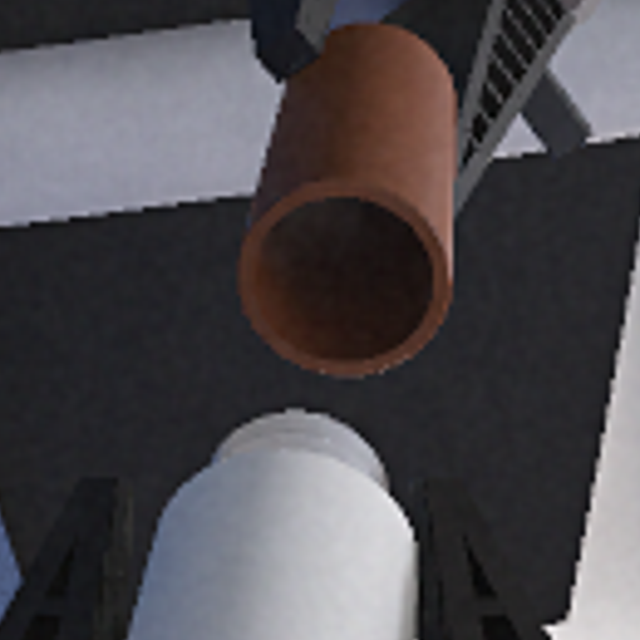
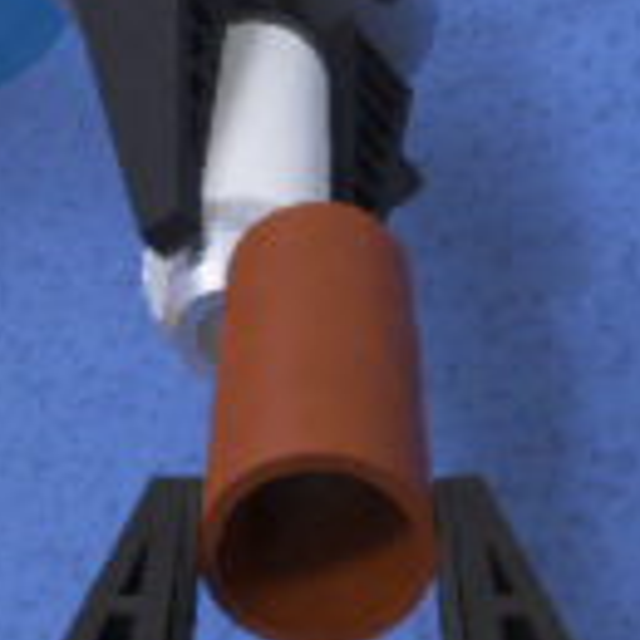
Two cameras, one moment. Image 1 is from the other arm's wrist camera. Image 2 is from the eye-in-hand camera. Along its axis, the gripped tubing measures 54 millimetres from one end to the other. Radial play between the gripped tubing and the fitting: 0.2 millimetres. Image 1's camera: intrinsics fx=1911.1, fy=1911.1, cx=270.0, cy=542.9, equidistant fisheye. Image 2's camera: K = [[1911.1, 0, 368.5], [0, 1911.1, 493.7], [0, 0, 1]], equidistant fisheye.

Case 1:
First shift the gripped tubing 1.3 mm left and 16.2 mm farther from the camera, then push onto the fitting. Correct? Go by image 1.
Yes. It's already straight, so go ahead.
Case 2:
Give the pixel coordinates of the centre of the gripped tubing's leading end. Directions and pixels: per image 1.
(343, 281)
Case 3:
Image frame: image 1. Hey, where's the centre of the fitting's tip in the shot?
(300, 473)
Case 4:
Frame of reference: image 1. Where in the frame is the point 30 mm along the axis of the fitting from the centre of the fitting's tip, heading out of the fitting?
(321, 340)
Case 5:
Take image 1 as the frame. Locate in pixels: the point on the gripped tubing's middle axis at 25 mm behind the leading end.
(356, 189)
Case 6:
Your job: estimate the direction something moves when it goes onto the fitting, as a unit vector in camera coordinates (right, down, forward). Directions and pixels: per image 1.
[-0.09, 0.53, -0.84]
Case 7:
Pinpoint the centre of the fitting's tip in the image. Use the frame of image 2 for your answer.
(230, 337)
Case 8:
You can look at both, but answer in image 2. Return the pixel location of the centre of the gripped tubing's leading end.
(318, 286)
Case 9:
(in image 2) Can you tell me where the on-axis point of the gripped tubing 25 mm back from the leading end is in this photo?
(317, 393)
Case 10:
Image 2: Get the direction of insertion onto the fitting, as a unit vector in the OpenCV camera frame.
[-0.02, -0.54, 0.84]
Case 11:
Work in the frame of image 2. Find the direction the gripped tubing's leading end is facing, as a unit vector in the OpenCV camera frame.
[-0.02, -0.54, 0.84]
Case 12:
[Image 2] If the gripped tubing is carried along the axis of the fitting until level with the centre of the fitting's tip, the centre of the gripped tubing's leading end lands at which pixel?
(318, 245)
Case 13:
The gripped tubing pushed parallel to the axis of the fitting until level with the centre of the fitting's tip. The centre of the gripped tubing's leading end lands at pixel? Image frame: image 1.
(336, 328)
